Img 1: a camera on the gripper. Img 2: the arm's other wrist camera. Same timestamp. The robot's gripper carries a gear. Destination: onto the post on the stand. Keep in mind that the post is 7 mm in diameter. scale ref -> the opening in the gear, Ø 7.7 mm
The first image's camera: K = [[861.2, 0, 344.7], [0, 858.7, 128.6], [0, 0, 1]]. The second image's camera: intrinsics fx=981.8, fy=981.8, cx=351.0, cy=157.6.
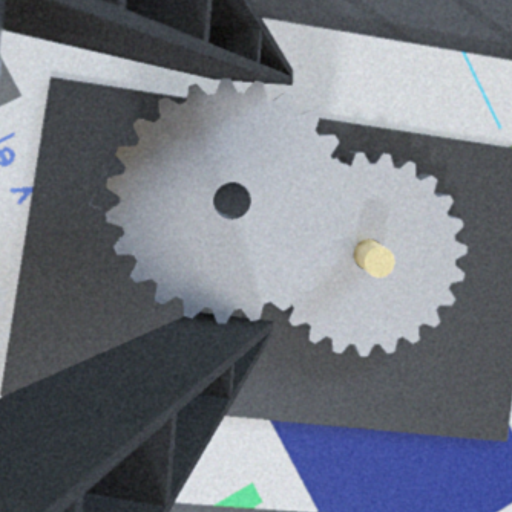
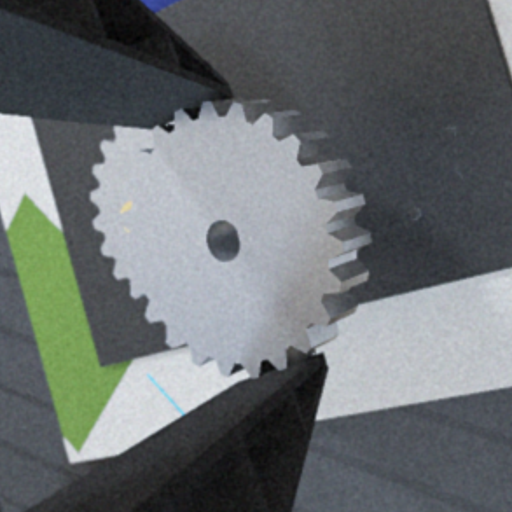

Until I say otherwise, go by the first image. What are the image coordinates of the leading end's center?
[230, 197]
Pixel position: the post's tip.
[379, 262]
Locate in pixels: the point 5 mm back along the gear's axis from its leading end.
[231, 199]
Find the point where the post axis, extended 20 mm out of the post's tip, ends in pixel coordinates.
[400, 277]
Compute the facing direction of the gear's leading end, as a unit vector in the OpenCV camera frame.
[-0.18, 0.00, 0.98]
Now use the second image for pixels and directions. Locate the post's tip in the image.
[132, 217]
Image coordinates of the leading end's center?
[254, 232]
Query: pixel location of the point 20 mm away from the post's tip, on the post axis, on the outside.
[60, 233]
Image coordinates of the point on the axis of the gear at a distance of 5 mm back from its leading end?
[238, 236]
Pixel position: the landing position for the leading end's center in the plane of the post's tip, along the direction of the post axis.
[279, 225]
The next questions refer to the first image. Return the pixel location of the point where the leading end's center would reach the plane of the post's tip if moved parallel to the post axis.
[228, 194]
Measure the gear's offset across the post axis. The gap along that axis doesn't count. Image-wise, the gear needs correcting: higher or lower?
Lower
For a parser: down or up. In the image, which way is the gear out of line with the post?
up
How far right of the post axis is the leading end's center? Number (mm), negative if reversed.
-34.4
